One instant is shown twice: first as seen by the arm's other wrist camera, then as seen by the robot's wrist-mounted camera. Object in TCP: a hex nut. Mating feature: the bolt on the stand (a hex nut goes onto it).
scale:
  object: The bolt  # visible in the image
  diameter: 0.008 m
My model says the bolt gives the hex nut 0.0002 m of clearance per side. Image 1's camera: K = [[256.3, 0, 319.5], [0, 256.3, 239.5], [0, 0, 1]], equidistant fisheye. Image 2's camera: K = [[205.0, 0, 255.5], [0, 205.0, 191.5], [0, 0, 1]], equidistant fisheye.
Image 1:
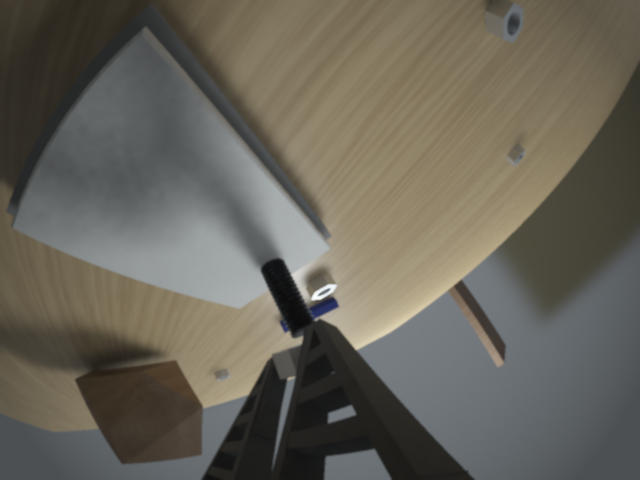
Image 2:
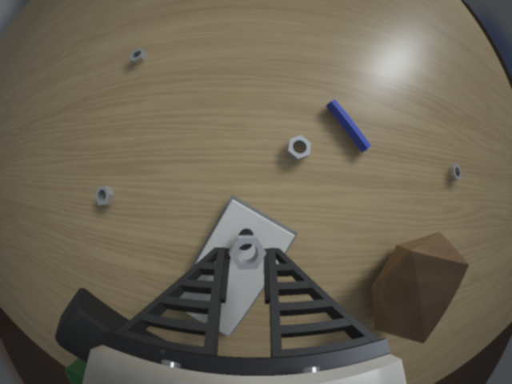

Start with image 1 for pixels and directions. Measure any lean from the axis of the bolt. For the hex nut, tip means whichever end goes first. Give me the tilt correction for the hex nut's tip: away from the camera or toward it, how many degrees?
Away from the camera, 8°

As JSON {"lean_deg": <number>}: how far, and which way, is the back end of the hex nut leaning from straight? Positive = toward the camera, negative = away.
{"lean_deg": -8}

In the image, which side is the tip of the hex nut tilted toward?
Right

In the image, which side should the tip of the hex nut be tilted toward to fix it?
Left

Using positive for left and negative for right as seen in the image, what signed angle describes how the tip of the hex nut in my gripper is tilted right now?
-7°

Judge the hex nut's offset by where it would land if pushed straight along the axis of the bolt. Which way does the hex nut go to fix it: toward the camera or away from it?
Away from the camera, 1.4 mm.

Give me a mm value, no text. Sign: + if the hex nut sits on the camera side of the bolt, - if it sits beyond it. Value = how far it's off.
1.4

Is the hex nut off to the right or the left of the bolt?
It's off to the left.

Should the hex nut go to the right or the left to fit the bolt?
It should go to the right.

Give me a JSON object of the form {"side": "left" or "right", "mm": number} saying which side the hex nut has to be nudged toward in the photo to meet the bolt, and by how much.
{"side": "right", "mm": 2.9}
